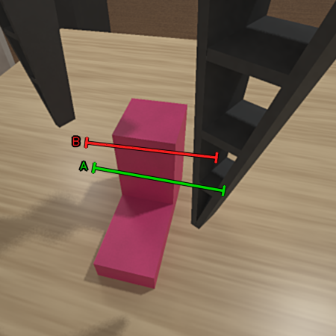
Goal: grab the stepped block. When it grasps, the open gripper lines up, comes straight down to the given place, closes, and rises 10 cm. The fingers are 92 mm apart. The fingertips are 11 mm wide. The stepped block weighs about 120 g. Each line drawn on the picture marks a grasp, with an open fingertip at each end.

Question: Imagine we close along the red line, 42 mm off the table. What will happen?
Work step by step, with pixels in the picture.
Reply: Open fingertips: (86, 142) and (216, 157)
Way in: clear.
The fingers overlap it by 28 mm from their tips.
Width at the pads: 37 mm
Once gripped, the pads press on it head-on.
Weight: about 120 g
Center of mass: (149, 178), 14 mm horizontally from the middle of where it's gripped
The pads can hold that.
Answer: It's held firmly, and lifts cleanly.
